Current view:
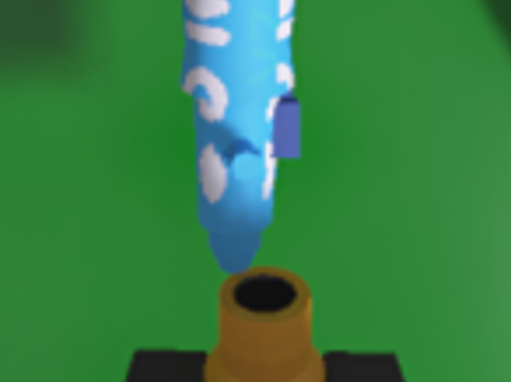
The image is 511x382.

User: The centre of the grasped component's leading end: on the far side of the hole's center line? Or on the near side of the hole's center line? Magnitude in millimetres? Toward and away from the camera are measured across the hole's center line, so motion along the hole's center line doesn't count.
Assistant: Far side, 2.8 mm
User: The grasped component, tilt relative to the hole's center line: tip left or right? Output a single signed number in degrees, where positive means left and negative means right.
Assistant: +0.6
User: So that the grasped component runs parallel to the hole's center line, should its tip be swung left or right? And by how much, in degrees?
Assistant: Right, 0.6°
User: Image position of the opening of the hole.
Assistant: [264, 293]
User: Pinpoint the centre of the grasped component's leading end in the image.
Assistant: [234, 263]
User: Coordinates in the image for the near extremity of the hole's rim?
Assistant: [265, 312]
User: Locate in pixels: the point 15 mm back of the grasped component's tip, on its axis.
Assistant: [236, 131]
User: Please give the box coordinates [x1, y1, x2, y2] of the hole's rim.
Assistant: [234, 275, 294, 312]
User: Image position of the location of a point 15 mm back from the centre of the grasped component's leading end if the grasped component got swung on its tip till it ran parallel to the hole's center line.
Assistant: [234, 130]
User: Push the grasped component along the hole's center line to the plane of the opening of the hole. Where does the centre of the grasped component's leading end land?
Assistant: [234, 278]
